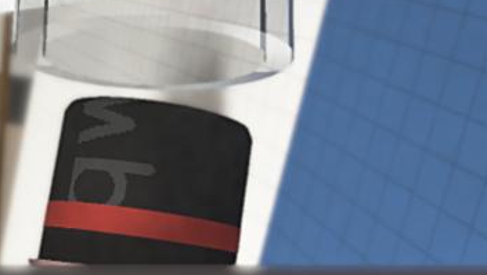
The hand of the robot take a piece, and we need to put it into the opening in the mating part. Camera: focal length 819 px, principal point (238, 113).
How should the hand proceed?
Tilt the piece's tail end 8° right, pivoting on its leading end. Move the piece 4 mm closer to the camera. Then guide it straight in.
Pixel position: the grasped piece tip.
(160, 118)
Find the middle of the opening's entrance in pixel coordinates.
(155, 59)
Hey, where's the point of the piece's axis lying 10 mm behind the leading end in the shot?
(146, 210)
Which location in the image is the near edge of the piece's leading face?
(161, 100)
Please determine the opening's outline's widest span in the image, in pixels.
223 px
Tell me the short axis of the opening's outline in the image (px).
59 px
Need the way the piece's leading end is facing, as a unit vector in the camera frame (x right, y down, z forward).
[0.13, -0.97, 0.20]
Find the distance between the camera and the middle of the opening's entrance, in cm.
8.6 cm
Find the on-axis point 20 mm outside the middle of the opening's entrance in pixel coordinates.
(150, 252)
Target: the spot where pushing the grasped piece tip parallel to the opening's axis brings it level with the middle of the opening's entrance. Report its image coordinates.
(161, 68)
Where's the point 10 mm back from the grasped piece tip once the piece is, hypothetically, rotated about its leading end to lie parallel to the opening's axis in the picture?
(158, 211)
